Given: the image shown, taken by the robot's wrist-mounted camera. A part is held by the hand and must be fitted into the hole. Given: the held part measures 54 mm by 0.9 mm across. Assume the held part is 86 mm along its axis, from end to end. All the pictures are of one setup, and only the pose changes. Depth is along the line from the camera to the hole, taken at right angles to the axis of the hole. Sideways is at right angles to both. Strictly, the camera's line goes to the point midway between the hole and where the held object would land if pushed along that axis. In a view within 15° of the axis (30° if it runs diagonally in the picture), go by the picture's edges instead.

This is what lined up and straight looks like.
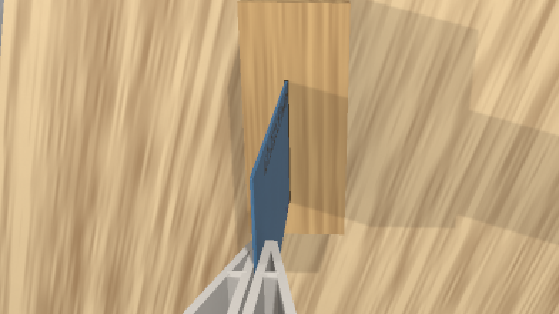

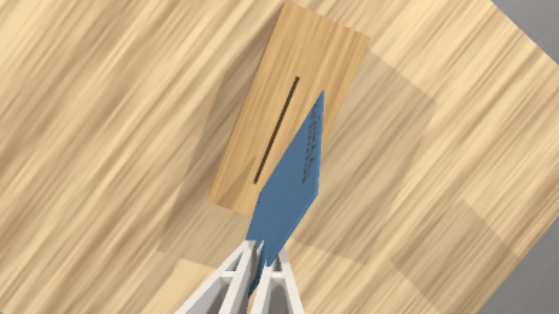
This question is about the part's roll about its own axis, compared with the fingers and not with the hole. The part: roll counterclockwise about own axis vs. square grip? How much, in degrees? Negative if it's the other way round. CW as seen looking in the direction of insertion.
-30

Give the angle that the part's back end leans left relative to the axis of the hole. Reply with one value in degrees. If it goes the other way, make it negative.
+9

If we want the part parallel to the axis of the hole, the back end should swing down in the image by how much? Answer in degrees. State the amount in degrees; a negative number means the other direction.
-10

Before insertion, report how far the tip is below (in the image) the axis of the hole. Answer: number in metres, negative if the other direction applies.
0.000

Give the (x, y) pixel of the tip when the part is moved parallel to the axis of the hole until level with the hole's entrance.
(286, 131)

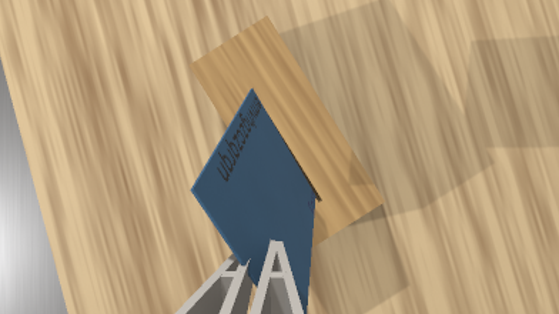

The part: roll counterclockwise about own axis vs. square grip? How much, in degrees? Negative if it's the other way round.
+28

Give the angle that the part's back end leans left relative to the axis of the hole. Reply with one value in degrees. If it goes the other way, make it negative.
-1

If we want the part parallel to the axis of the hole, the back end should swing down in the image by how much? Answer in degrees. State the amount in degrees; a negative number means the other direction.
-22

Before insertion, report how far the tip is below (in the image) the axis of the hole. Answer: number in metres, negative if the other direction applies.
-0.003

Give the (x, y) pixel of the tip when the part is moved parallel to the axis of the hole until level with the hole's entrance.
(289, 143)

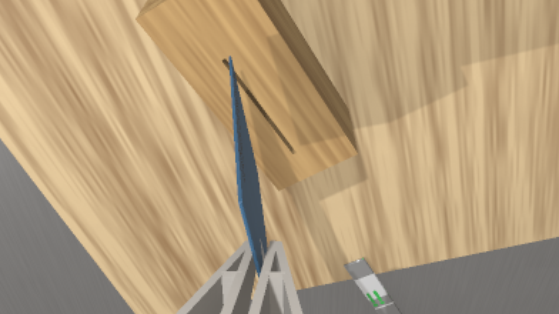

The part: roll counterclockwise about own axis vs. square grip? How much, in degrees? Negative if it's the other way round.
+7

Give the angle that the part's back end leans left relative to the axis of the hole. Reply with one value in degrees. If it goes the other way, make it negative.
-6

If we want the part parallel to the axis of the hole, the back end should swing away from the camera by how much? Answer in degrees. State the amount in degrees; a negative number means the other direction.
+5

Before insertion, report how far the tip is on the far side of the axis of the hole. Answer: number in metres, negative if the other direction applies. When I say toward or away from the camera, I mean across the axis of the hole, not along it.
-0.002

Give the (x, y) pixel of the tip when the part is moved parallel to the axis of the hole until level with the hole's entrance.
(245, 104)

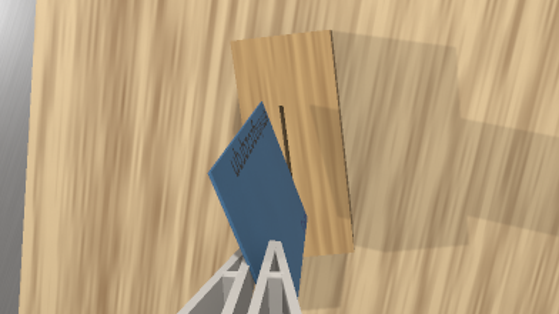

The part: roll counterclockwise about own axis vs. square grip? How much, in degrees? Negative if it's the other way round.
+20

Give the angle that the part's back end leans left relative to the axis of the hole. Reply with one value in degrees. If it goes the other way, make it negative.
-3

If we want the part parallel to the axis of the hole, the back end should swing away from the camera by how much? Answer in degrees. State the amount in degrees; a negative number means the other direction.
-3

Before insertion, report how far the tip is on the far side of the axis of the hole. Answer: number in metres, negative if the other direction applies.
-0.005

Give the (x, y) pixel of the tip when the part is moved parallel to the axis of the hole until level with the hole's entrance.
(287, 155)

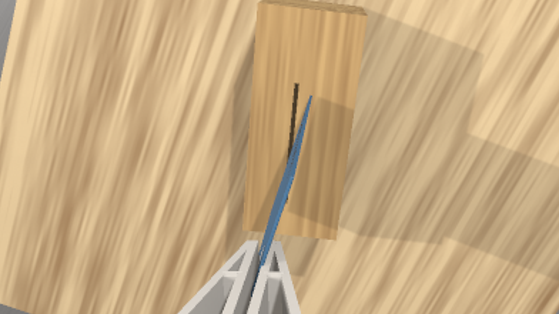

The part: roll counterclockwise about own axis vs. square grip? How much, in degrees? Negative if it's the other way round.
-18

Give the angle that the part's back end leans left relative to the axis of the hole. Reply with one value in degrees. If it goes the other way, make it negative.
+1

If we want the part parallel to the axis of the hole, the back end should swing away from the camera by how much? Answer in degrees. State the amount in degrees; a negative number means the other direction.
+3

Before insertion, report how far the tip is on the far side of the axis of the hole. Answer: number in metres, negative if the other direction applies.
+0.003

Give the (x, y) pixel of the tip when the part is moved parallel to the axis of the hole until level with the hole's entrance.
(291, 152)

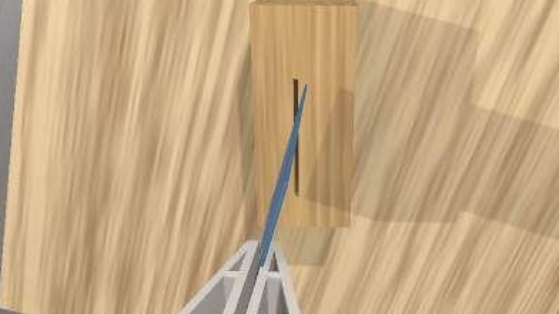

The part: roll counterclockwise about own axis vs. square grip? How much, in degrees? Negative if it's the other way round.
-16

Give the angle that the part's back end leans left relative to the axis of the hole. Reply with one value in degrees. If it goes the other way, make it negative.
0

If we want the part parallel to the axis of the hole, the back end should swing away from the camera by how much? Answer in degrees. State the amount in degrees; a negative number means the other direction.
0

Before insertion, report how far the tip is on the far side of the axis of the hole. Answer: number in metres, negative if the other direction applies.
-0.001

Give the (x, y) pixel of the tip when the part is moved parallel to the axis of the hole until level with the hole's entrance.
(290, 136)

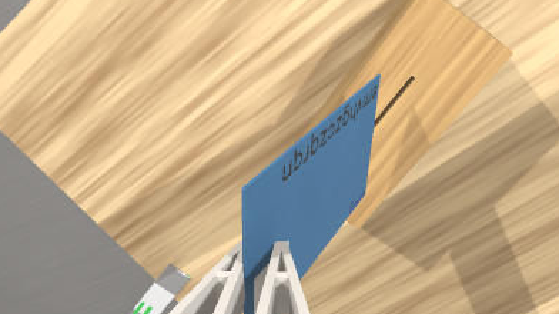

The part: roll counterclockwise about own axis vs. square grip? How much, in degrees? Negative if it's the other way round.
-4

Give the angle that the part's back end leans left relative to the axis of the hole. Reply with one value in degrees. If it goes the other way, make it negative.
+21

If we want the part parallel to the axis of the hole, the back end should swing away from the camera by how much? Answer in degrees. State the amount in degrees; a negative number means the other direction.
-4

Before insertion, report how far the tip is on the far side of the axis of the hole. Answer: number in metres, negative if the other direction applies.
0.000

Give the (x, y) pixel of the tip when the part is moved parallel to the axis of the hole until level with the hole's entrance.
(371, 127)
